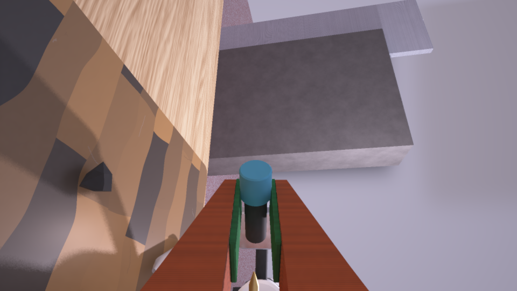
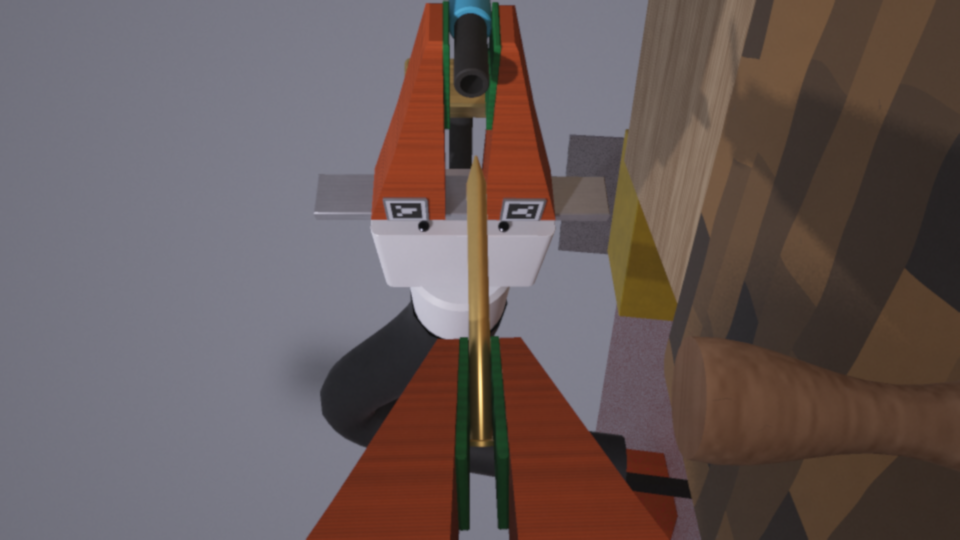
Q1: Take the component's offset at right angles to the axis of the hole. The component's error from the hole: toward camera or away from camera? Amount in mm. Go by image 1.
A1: Toward camera, 4.7 mm.
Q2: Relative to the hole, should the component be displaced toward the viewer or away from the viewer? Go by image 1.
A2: Away from the viewer
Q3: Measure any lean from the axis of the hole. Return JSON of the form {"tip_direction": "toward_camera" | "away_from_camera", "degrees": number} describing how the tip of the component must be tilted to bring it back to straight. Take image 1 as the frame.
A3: {"tip_direction": "toward_camera", "degrees": 19}
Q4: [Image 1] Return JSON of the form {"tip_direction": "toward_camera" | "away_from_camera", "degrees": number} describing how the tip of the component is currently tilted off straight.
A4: {"tip_direction": "away_from_camera", "degrees": 19}
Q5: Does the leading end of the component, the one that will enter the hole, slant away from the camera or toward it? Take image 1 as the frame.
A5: away
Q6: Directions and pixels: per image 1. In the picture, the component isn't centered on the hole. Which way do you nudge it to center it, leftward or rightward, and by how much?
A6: Rightward, 1.0 mm
